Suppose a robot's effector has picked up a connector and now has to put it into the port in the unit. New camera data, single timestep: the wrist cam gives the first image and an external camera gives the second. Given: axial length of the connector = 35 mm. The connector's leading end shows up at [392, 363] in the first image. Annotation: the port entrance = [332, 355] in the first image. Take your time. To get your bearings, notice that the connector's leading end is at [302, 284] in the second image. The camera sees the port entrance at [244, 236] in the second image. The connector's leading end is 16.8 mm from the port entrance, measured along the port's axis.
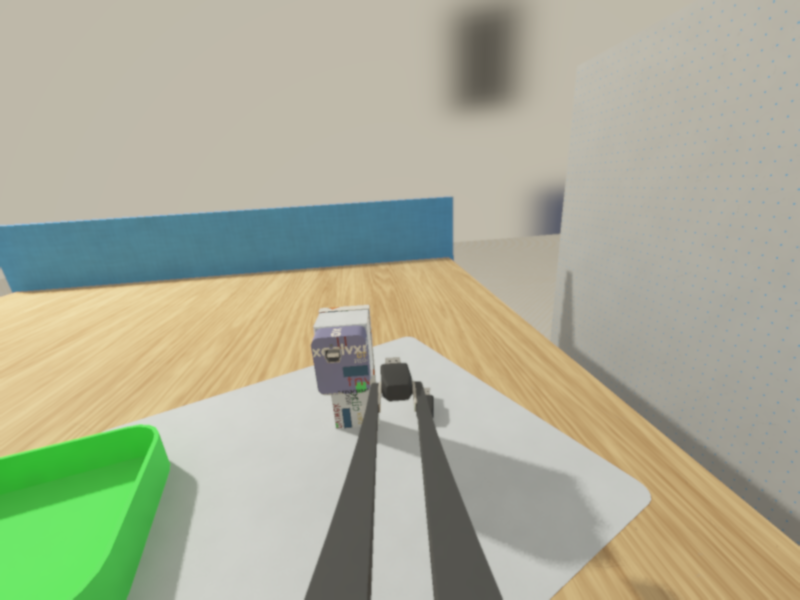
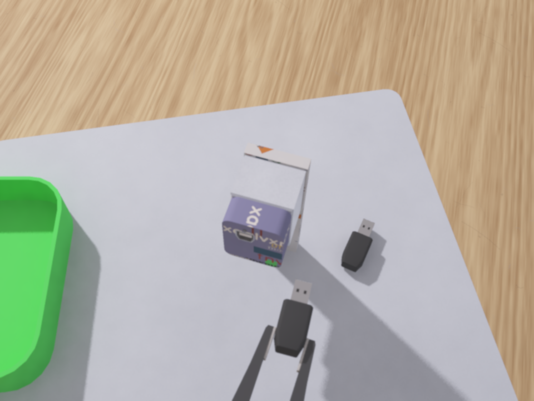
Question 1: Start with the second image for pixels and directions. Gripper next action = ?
Tilt the connector's tail end 8° away from the viewer, pivoting on its leading end. Roll it 2° anticlockwise, as seen from its tail end. Move the connector 33.9 mm to the left and 4.9 mm away from the viewer. Then slide it straight in.
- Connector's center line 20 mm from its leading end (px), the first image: [395, 379]
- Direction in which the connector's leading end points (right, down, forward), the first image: [-0.10, -0.19, 0.98]
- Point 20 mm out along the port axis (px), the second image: [232, 272]
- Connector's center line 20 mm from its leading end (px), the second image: [293, 322]
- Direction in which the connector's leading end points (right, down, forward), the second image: [0.24, -0.75, 0.61]
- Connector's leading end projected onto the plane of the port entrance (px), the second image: [311, 254]
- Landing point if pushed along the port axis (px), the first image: [391, 349]
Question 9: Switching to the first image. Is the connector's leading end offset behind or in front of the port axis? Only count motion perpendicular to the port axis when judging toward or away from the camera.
In front
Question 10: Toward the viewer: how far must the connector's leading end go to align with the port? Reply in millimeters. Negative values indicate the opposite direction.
-7.7
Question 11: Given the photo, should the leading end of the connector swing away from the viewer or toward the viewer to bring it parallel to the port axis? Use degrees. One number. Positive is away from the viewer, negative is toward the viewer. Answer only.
-8
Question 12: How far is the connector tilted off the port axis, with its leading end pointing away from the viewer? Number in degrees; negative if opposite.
8
